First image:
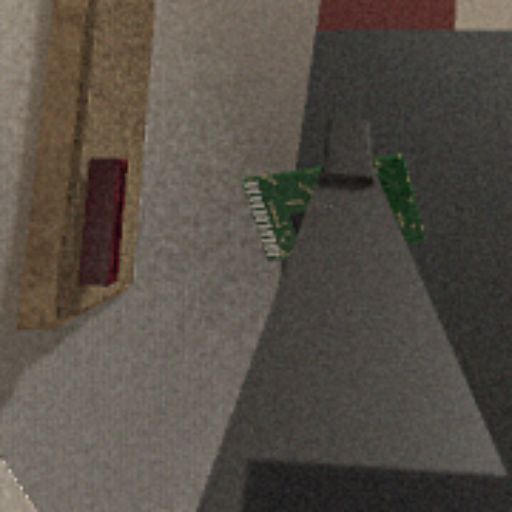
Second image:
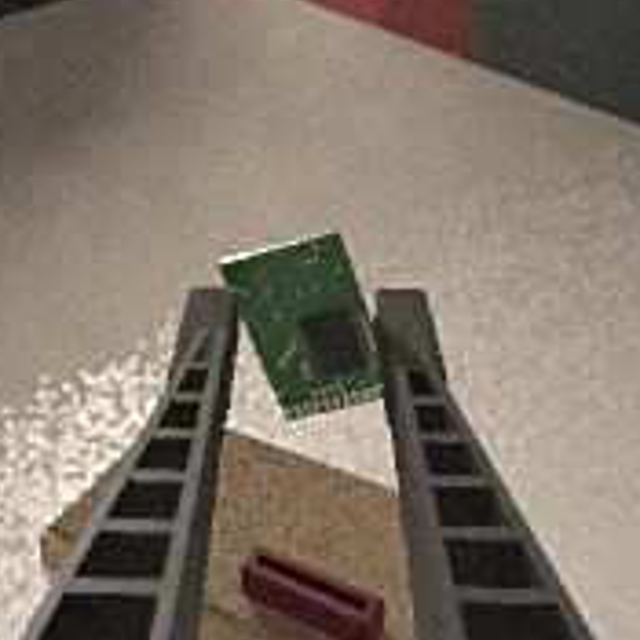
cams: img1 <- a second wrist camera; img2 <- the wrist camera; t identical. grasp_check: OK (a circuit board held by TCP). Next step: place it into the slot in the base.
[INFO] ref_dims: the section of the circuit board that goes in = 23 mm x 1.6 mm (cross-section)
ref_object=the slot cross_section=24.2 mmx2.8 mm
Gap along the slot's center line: 29.7 mm
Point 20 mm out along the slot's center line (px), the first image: [204, 223]
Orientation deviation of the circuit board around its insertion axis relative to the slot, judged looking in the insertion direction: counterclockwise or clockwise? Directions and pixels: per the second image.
counterclockwise
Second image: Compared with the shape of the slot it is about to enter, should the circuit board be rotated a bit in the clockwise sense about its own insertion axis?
Yes
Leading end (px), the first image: [255, 220]
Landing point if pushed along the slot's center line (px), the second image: [345, 526]
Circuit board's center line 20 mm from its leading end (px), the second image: [311, 331]
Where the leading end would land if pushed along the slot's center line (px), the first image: [139, 216]
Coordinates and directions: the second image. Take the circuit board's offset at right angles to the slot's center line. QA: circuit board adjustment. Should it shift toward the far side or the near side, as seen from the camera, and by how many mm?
Near side, 13.8 mm
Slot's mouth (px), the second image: [310, 581]
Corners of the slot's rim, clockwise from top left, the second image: [260, 552], [369, 601], [363, 612], [253, 563]
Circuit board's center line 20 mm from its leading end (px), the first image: [331, 210]
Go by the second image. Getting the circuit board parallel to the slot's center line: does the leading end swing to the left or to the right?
Left
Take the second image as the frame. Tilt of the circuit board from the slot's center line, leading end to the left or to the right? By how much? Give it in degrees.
16° right
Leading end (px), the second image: [342, 406]
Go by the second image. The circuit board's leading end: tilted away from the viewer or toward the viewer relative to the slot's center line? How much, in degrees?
8° away
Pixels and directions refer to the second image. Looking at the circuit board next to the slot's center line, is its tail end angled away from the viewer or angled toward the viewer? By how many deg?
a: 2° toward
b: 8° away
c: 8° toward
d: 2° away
c
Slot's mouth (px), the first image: [118, 220]
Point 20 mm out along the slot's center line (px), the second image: [306, 498]
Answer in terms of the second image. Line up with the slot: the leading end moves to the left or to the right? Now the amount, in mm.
7.6 mm left
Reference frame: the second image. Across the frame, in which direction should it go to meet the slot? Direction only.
left
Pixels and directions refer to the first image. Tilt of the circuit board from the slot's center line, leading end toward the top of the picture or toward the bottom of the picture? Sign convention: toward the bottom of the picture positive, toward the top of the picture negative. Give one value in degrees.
+9
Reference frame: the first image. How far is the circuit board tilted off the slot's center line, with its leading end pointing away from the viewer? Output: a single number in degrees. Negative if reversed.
+15
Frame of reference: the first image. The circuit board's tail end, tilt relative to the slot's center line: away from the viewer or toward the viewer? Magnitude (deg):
15° toward
